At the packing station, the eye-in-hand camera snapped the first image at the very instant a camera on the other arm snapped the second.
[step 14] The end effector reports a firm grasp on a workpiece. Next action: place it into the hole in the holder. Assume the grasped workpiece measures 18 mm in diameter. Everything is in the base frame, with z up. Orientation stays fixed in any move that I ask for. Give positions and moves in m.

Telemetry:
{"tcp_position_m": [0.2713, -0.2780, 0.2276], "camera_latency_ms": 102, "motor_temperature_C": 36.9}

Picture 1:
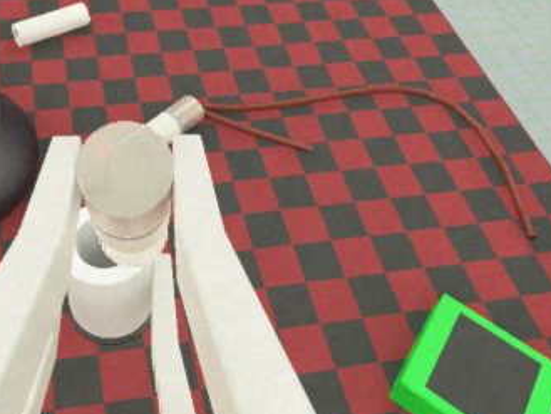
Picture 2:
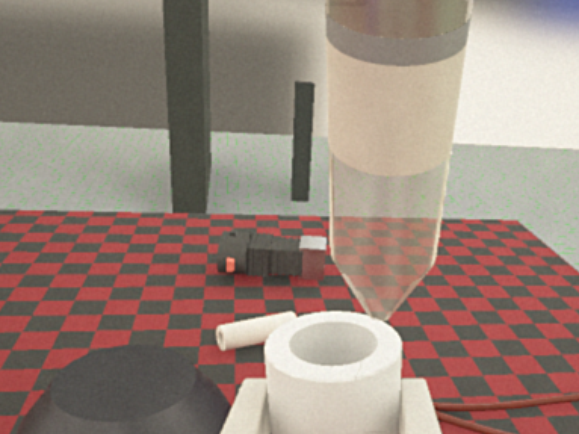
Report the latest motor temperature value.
36.9 C

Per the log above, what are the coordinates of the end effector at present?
[0.2713, -0.2780, 0.2276]

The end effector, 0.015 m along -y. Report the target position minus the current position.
[0.0000, -0.0150, 0.0000]
